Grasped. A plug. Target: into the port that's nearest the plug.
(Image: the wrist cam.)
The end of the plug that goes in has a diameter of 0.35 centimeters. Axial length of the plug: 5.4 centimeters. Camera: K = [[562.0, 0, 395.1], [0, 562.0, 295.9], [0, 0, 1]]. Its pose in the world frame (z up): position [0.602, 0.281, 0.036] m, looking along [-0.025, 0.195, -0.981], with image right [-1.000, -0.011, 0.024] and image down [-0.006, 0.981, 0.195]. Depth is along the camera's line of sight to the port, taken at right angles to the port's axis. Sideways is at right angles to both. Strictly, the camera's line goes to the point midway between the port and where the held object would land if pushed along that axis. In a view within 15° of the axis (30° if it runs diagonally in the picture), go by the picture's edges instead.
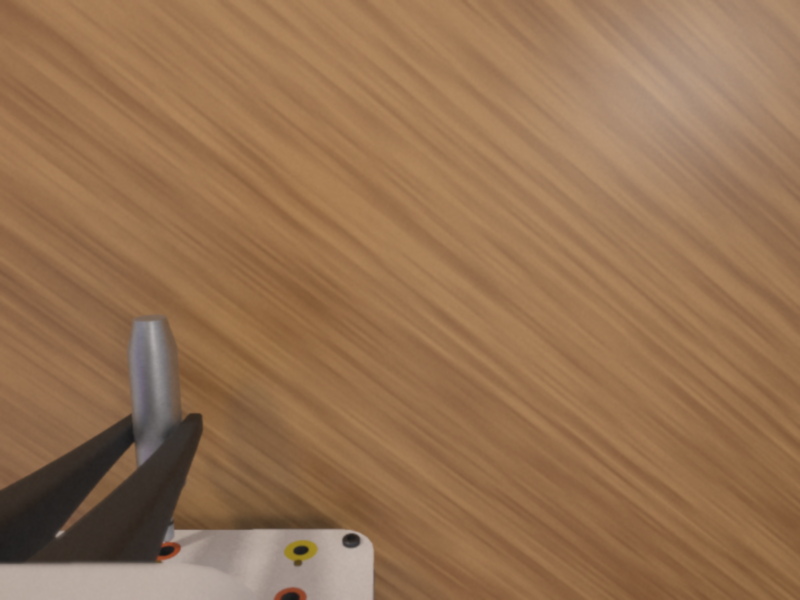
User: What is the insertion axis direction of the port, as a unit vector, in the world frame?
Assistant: [0.00, 1.00, 0.00]

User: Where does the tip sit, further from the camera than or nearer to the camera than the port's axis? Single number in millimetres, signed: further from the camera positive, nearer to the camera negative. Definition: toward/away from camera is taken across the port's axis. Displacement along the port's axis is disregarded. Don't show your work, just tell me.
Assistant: 1

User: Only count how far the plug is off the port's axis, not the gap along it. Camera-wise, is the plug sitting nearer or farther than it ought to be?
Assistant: farther

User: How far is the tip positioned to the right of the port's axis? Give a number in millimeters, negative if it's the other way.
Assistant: 0

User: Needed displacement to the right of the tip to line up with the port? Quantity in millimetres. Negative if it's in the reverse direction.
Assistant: 0

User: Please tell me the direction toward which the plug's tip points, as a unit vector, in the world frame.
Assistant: [0.00, 1.00, 0.00]
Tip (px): [166, 539]
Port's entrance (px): [165, 551]
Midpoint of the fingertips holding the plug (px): [168, 420]
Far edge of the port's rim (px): [165, 546]
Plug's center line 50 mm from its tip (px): [151, 337]
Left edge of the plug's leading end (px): [161, 540]
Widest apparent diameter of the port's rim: 19 px
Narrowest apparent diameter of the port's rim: 10 px
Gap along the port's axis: 3 mm
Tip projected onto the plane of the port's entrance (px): [167, 548]
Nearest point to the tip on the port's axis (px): [164, 541]
